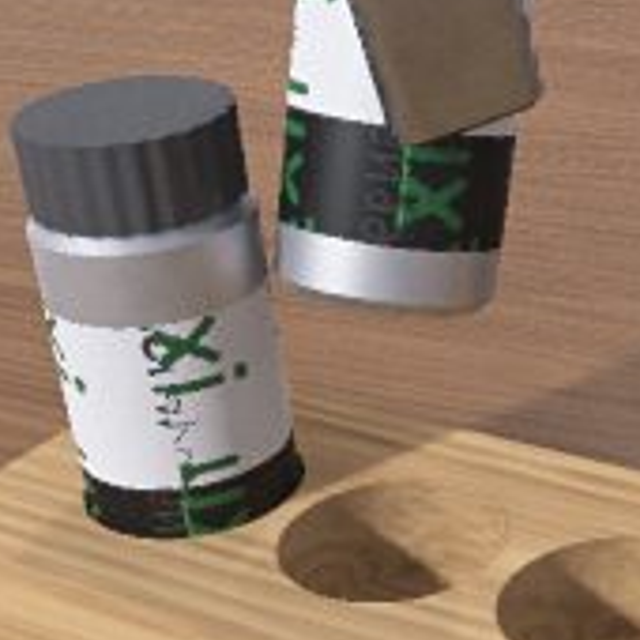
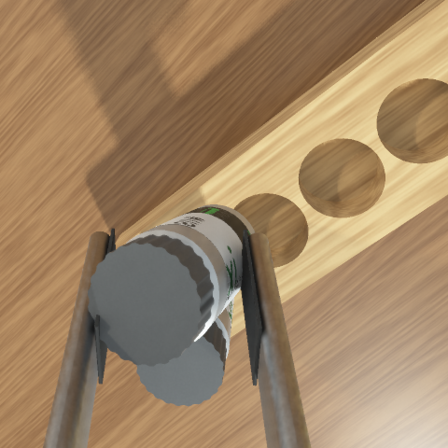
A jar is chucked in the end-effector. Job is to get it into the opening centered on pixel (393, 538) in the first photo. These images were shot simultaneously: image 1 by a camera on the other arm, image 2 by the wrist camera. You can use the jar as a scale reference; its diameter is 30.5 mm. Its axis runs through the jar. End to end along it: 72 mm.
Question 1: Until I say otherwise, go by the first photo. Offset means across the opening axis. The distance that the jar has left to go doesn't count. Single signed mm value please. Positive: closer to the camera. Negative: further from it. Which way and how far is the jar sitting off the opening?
-18.4
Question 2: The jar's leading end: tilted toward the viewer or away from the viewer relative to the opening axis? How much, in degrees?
toward, 13 degrees
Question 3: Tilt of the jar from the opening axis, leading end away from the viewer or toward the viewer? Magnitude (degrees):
toward, 13 degrees
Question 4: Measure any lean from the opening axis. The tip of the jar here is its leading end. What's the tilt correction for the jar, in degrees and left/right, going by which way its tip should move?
13° right
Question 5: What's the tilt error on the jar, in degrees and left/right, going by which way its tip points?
13° left
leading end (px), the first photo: (383, 295)
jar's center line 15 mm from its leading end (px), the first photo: (395, 186)
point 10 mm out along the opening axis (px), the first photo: (385, 474)
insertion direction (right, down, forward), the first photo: [0.06, 0.84, 0.53]
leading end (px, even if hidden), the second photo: (217, 247)
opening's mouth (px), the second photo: (267, 231)
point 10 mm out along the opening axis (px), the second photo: (267, 242)
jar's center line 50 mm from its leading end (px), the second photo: (172, 281)
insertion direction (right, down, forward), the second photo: [0.15, -0.24, 0.96]
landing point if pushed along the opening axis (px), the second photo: (223, 215)
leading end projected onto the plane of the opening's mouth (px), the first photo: (404, 471)
